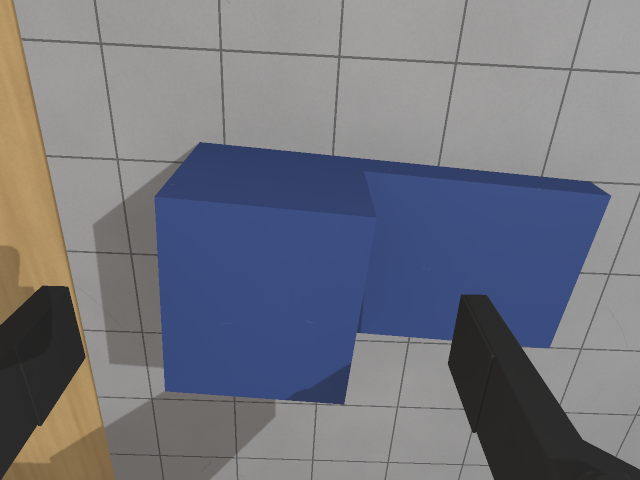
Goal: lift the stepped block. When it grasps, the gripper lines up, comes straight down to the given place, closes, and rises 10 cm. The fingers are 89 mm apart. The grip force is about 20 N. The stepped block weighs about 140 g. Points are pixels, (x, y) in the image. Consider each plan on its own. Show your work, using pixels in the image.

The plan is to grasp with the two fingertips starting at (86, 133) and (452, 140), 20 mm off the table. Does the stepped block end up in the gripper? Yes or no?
Way in: clear.
The fingers overlap it by 23 mm from their tips.
They meet a corner or a slope.
That's too steep for friction to hold.
Answer: No

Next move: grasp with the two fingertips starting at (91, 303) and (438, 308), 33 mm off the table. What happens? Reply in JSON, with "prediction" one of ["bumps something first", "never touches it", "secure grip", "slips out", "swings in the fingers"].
Way in: clear.
The fingers overlap it by 9 mm from their tips.
Width at the pads: 47 mm
Once gripped, the pads press on it about 5° from head-on.
Weight: about 140 g
Center of mass: (329, 264), 18 mm horizontally from the middle of where it's gripped
The pads can hold that.
Answer: {"prediction": "secure grip"}

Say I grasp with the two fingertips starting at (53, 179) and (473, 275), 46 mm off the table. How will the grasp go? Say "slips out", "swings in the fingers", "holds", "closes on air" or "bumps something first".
Way in: clear.
Between the pads: nothing. They close 3 mm short of it.
Answer: closes on air

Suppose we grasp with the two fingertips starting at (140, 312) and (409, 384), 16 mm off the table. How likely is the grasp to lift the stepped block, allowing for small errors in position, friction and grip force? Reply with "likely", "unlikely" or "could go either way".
Way in: clear.
The fingers overlap it by 27 mm from their tips.
They meet a corner or a slope.
That's too steep for friction to hold.
Answer: unlikely

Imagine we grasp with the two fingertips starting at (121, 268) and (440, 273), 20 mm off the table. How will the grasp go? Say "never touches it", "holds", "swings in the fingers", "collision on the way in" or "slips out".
Way in: clear.
The fingers overlap it by 23 mm from their tips.
Width at the pads: 47 mm
Once gripped, the pads press on it about 5° from head-on.
Weight: about 140 g
Center of mass: (329, 264), 17 mm horizontally from the middle of where it's gripped
The pads can hold that.
Answer: holds

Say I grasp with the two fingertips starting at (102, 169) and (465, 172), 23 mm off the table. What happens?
Way in: clear.
The fingers overlap it by 20 mm from their tips.
Width at the pads: 47 mm
Once gripped, the pads press on it head-on.
Weight: about 140 g
Center of mass: (329, 264), 31 mm horizontally from the middle of where it's gripped
The pads can hold that.
Answer: It's held firmly, and lifts cleanly.

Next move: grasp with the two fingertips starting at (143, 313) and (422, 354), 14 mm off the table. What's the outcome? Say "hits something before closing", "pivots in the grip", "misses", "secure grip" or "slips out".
Way in: clear.
The fingers overlap it by 29 mm from their tips.
Width at the pads: 47 mm
Once gripped, the pads press on it head-on.
Weight: about 140 g
Center of mass: (329, 264), 31 mm horizontally from the middle of where it's gripped
The pads can hold that.
Answer: secure grip

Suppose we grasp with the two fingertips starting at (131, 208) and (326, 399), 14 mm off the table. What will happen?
Way in: clear.
The fingers overlap it by 29 mm from their tips.
They meet a corner or a slope.
That's too steep for friction to hold.
Answer: It slips out as the fingers close.
